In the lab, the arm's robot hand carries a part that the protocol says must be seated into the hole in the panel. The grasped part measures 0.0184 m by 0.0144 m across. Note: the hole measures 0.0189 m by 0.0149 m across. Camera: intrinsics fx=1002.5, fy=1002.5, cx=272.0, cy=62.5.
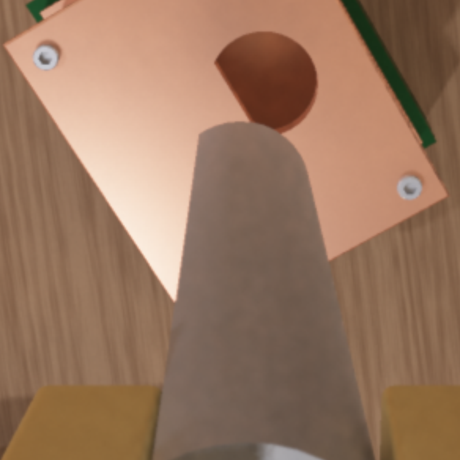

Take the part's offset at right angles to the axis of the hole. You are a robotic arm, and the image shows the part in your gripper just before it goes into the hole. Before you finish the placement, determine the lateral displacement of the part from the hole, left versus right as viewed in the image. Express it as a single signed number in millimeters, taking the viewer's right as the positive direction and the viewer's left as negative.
-3.5 mm
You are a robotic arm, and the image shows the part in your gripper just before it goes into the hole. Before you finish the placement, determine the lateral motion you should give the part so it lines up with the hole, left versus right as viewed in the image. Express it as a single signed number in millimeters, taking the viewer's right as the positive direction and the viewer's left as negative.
+3.5 mm
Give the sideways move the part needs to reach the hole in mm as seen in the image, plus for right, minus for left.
+3.5 mm
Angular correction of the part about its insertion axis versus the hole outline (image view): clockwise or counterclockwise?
counterclockwise
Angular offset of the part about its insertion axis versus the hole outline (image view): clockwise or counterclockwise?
clockwise
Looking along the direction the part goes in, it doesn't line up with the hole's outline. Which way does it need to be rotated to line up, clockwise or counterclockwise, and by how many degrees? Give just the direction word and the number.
counterclockwise 30
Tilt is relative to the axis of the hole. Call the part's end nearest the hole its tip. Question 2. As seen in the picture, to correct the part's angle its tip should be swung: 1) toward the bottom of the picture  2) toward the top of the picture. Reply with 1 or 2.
2
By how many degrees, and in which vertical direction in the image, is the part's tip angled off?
2° down
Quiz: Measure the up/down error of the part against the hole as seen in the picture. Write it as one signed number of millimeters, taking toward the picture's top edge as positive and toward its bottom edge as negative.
-2.9 mm
